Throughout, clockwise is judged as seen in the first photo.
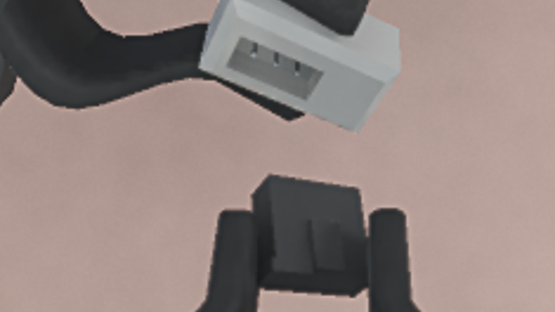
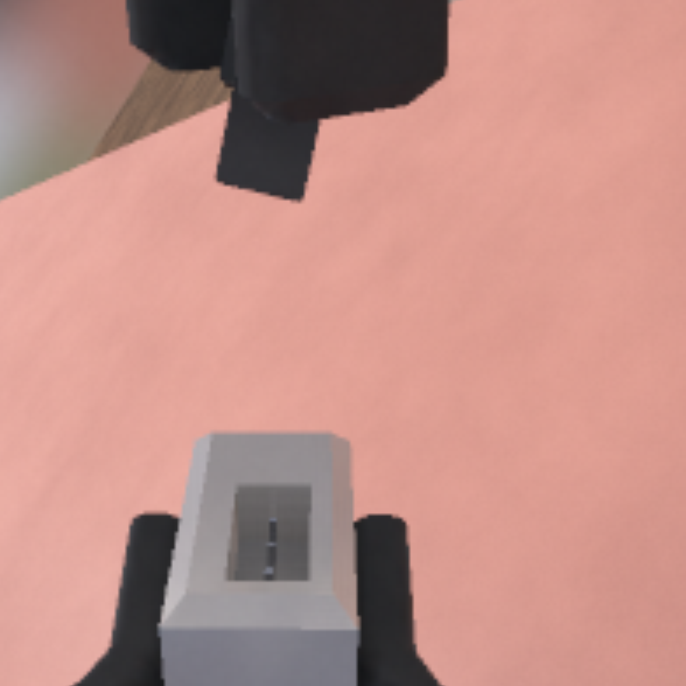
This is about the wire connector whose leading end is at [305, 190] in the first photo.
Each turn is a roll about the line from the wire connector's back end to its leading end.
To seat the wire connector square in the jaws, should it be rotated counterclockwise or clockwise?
Counterclockwise
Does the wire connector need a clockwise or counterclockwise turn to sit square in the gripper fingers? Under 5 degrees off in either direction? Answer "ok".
Counterclockwise
